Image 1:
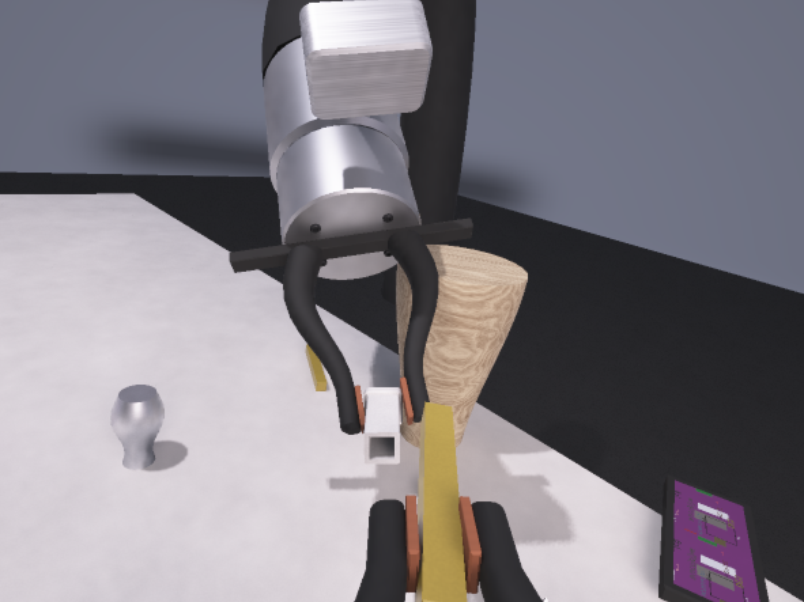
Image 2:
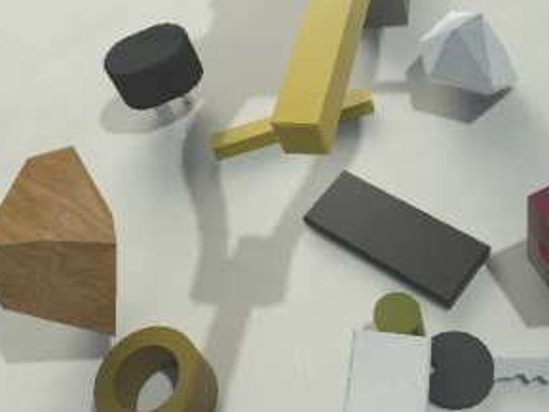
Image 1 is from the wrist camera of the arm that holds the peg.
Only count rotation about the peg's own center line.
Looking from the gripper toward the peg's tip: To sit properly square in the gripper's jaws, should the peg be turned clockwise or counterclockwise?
counterclockwise
